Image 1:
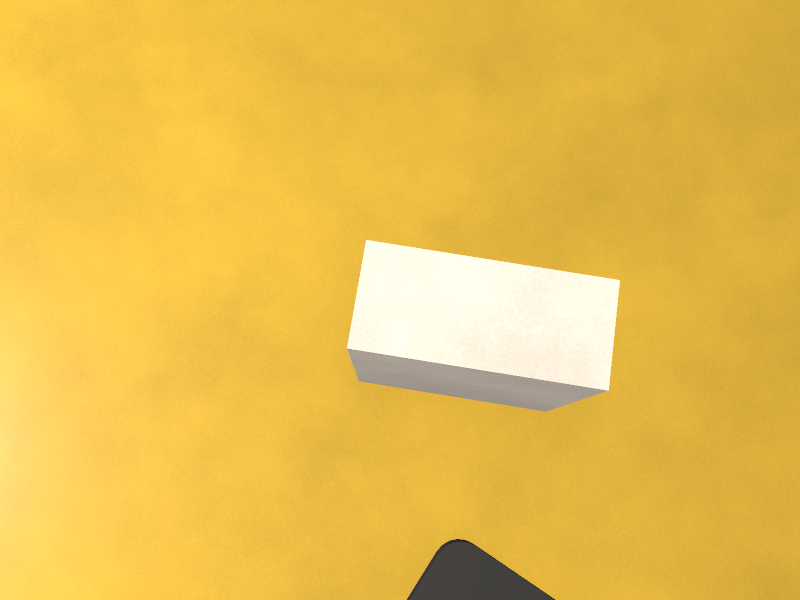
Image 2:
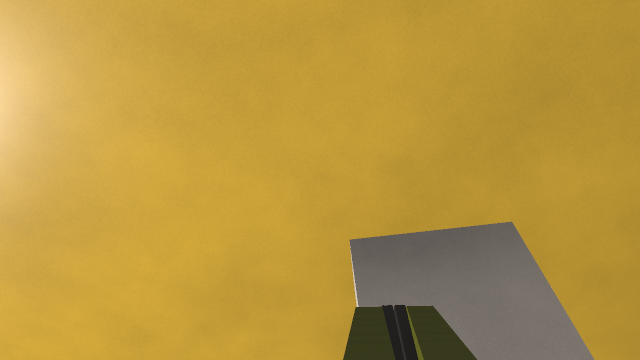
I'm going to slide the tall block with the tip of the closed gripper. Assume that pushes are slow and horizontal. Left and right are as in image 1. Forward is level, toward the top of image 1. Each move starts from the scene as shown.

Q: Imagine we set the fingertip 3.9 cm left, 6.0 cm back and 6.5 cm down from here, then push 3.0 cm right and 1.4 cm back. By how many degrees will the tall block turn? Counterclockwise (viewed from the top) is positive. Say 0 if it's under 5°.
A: 0

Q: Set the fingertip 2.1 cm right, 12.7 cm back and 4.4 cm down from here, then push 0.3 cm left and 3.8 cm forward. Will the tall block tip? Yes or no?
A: Yes

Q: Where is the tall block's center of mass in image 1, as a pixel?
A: [469, 338]

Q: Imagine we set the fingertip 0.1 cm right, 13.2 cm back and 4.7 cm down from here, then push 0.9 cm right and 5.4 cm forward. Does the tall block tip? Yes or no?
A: Yes

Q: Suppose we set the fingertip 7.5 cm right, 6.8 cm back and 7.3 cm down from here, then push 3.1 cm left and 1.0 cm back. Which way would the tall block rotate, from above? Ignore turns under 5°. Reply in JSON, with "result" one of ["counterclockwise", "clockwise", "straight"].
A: {"result": "straight"}

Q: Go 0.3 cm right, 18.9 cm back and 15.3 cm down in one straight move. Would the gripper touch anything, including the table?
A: Yes.

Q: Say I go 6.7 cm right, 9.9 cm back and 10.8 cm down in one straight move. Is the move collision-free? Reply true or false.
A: false
